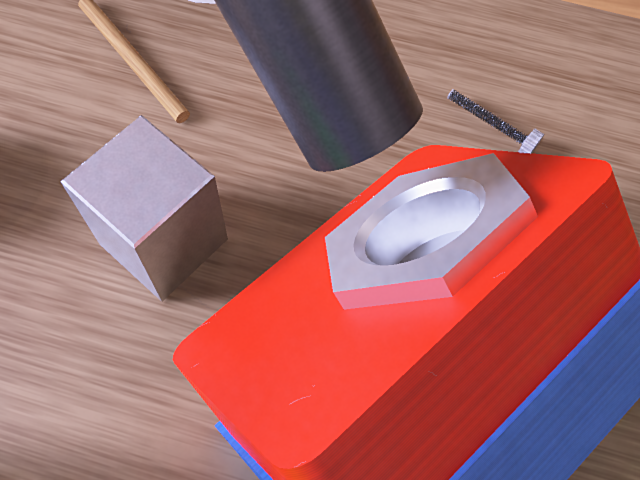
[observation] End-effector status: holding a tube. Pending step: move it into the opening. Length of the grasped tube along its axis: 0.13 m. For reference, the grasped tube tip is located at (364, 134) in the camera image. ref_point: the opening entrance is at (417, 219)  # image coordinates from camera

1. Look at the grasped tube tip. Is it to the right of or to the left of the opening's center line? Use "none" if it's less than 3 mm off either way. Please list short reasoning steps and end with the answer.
Tip at (364, 134), opening at (417, 219)
Gap along the axis ≈ 24.0 mm
Pushed straight in, it lands at (410, 222)
Its miss has a component of 7.5 px to the left
Scale that way ≈ 4.42 px/mm
Offset = 7.5 / 4.42 = 1.7 mm
Answer: none
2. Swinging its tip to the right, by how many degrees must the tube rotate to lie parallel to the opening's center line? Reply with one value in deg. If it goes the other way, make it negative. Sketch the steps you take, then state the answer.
Tip at (364, 134)
20 mm back along its center line: (321, 51)
If it were straight, that would be at (321, 51)
The difference has a component of 0.0 px to the left
At about 5.0 px/mm, that's 0.0 / 5.0 = 0.0 mm
Its tail end leans asin(0.0 / 20) = 0° that way
Answer: 0
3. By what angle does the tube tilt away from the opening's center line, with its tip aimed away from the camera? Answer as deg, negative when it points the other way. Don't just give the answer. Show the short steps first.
Tip at (364, 134)
20 mm back along its center line: (321, 51)
If it were straight, that would be at (321, 51)
The difference has a component of 0.0 px further from the camera
At about 1.09 px/mm, that's 0.0 / 1.09 = 0.0 mm
Its tail end leans asin(0.0 / 20) = 0° that way
Answer: 0
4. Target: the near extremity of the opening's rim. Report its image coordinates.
(432, 246)
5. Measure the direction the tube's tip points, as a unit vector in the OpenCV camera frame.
[0.47, 0.77, 0.42]
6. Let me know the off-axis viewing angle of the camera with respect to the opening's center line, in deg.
62
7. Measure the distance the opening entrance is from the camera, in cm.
16.2 cm
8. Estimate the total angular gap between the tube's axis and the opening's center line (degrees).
0
